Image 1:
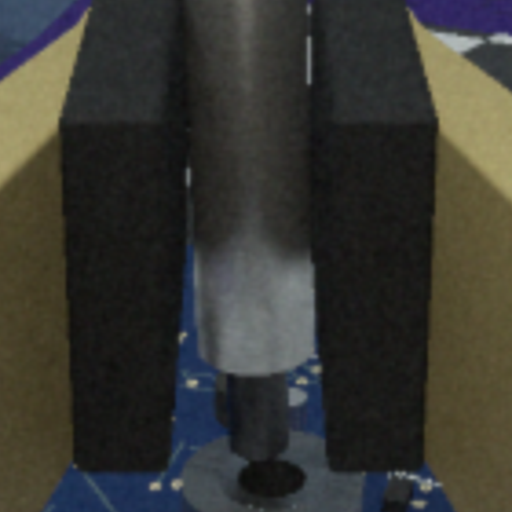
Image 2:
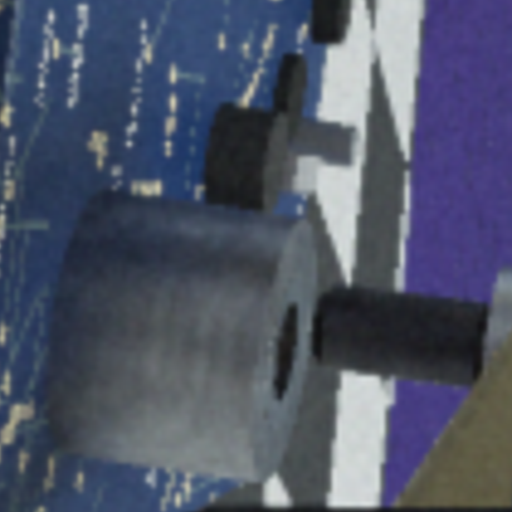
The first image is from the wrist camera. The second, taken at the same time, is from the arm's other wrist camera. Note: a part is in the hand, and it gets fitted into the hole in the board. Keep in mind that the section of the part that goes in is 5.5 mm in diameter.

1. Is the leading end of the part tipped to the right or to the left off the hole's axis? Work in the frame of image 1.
right

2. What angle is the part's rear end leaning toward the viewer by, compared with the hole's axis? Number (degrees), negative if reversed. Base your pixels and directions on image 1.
0

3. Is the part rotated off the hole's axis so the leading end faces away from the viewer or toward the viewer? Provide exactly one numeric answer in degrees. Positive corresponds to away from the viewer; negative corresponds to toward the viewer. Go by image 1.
0

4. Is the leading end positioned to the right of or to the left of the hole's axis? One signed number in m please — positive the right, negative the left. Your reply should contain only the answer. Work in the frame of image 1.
-0.0012

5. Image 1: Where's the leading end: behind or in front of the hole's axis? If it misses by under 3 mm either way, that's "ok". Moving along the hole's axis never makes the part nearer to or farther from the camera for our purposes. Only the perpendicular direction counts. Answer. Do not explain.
ok

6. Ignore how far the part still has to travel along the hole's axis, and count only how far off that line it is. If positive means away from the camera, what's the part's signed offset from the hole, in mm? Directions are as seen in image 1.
+2.3 mm

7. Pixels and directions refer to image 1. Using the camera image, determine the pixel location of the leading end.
(259, 451)

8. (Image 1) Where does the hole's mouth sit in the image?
(272, 478)

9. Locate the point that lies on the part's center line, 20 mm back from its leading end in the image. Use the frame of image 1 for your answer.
(253, 254)

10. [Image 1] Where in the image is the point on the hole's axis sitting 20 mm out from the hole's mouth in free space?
(273, 280)

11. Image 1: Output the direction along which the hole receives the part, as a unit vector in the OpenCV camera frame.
[0.00, 0.93, 0.37]

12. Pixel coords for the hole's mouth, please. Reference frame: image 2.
(285, 351)

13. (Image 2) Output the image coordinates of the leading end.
(317, 324)

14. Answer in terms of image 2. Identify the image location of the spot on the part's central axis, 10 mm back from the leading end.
(477, 345)

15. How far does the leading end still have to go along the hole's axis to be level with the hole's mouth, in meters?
0.0014 m

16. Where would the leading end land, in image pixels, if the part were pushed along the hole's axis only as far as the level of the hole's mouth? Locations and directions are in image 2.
(295, 321)

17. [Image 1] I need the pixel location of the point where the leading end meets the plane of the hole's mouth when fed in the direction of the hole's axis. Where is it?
(259, 464)

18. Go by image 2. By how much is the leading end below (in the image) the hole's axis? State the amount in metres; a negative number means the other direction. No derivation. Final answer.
-0.0019

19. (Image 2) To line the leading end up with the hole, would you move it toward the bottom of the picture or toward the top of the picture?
down
